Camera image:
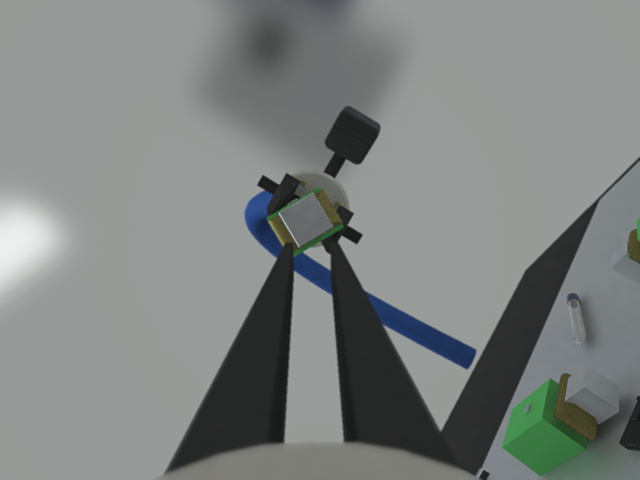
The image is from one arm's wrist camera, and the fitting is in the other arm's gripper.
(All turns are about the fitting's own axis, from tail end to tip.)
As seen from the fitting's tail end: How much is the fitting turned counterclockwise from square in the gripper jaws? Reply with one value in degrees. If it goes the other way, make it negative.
+29
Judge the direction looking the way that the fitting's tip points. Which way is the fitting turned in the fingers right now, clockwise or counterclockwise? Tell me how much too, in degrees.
Counterclockwise, 29 degrees
